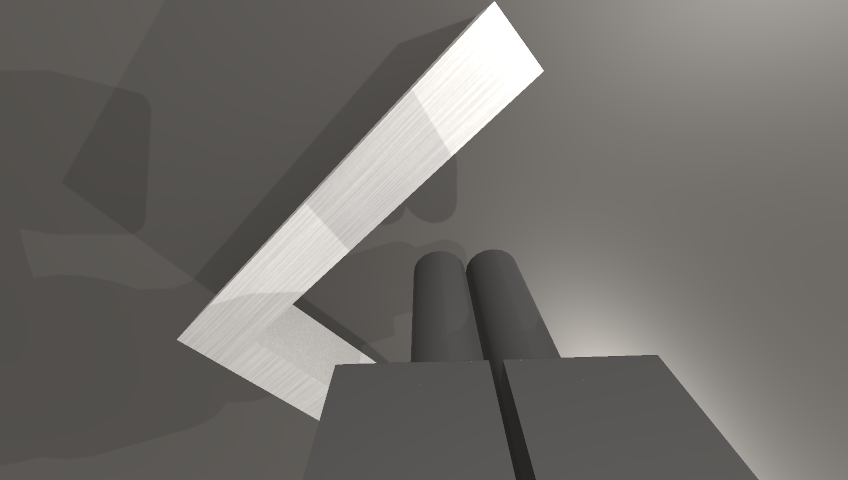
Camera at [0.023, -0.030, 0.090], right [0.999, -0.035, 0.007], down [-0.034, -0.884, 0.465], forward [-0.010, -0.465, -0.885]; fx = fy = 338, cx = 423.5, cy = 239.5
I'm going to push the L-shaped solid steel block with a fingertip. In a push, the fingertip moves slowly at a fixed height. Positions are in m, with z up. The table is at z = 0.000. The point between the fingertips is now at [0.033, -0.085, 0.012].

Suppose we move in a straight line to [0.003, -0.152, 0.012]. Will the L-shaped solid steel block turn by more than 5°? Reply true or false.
true
